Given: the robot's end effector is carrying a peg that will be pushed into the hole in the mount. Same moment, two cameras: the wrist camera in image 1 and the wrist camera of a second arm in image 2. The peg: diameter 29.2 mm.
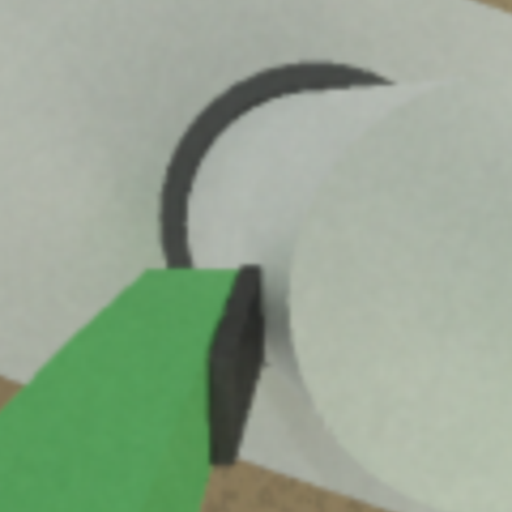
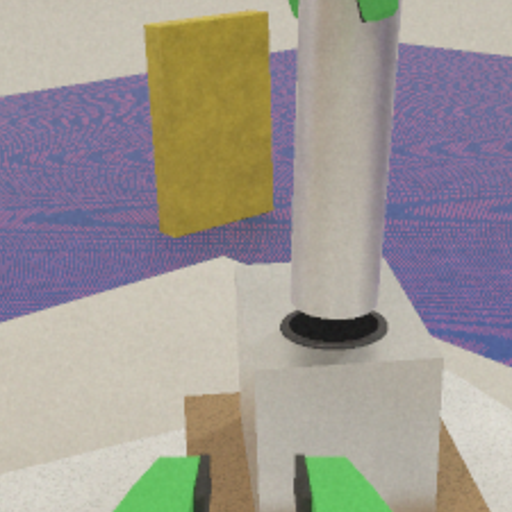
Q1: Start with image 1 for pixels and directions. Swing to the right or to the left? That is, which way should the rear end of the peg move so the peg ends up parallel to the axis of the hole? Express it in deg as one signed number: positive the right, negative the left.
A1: -5.4

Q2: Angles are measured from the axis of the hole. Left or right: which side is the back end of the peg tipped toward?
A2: Right

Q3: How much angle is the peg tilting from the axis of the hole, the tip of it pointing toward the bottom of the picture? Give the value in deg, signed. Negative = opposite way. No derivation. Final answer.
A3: 0.1

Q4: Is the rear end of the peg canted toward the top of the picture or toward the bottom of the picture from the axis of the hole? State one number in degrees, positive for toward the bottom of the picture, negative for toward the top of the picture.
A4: -0.1

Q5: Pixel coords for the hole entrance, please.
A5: [315, 217]

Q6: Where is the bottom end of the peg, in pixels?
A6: [317, 221]

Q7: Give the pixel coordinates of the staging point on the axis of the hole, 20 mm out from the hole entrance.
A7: [319, 226]

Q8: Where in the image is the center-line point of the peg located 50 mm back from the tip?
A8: [381, 246]

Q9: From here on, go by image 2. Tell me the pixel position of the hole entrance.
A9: [333, 323]

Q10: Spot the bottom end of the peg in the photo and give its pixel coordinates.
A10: [333, 298]

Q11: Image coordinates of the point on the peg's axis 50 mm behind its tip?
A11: [341, 153]

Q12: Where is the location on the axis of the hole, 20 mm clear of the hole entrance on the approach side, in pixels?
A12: [334, 267]

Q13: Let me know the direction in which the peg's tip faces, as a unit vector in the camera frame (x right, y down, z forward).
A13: [-0.01, 0.86, 0.52]

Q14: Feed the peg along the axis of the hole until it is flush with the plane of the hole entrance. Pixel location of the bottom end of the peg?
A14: [333, 323]

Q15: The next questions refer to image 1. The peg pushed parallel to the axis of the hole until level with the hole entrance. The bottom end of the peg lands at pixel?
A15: [315, 217]
